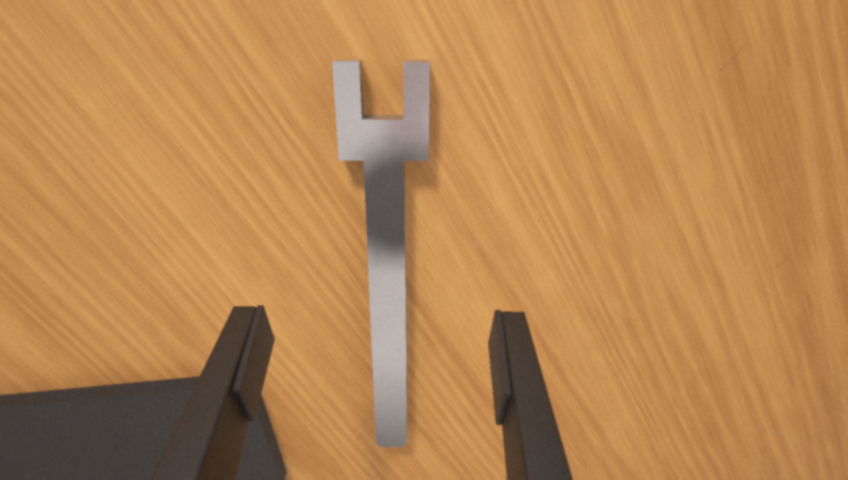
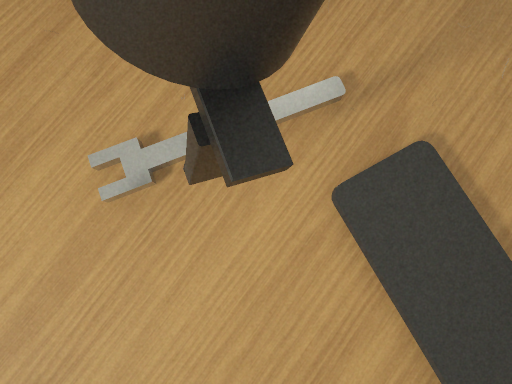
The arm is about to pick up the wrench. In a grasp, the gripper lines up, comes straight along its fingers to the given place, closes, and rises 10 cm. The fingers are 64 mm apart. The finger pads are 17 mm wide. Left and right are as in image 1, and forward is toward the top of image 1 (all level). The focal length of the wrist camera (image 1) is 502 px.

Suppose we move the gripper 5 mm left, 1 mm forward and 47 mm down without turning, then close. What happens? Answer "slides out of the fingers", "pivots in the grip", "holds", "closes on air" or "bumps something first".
holds
